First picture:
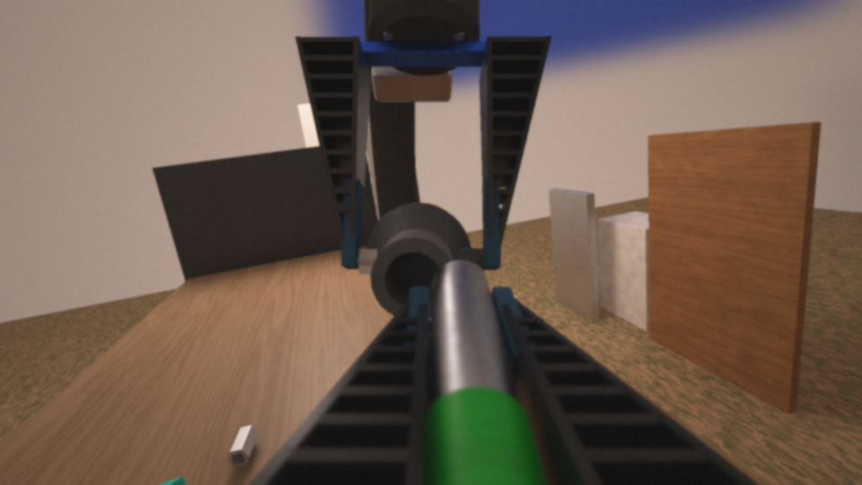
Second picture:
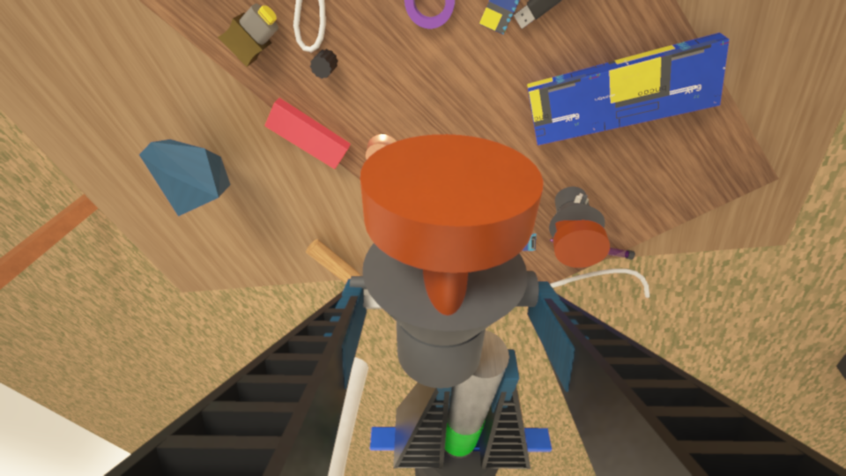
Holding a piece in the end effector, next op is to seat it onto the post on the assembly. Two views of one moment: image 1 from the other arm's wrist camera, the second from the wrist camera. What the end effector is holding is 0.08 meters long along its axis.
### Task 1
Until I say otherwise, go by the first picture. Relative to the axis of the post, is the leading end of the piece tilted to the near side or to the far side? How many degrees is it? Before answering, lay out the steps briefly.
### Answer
Leading end at [413, 280]
50 mm back along its center line: [419, 254]
If it were straight, that would be at [419, 239]
The difference has a component of 14.4 px to the far side
At about 1.88 px/mm, that's 14.4 / 1.88 = 7.7 mm
Its rear end leans asin(7.7 / 50) = 9° that way, so its leading end points to the near side
Answer: near side, 9 deg
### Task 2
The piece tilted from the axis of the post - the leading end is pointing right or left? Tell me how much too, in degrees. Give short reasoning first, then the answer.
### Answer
Leading end at [413, 280]
50 mm back along its center line: [419, 254]
If it were straight, that would be at [419, 239]
The difference has a component of 0.5 px left
At about 1.98 px/mm, that's 0.5 / 1.98 = 0.3 mm
Its rear end leans asin(0.3 / 50) = 0° that way
Answer: 0 deg
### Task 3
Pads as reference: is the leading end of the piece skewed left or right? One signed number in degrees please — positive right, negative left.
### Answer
0
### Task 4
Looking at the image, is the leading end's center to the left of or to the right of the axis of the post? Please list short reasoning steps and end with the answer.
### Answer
Leading end at [413, 280], post at [460, 286]
Gap along the axis ≈ 3.4 mm
Pushed straight on, it lands at [412, 283]
Its miss has a component of 47.6 px left
Scale that way ≈ 2.66 px/mm
Offset = 47.6 / 2.66 = 17.9 mm
Answer: left
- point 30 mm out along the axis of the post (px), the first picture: [457, 258]
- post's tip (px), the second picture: [482, 352]
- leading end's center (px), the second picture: [438, 350]
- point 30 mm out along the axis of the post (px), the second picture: [494, 313]
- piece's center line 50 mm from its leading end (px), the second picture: [445, 254]
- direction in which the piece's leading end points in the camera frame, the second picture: [-0.02, 0.78, 0.62]
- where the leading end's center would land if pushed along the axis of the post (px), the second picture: [438, 354]
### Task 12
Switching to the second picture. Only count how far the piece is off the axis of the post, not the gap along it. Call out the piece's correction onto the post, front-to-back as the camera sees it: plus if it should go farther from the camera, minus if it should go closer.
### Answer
+5.1 mm
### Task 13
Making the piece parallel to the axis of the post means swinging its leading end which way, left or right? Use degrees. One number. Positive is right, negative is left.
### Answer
-3
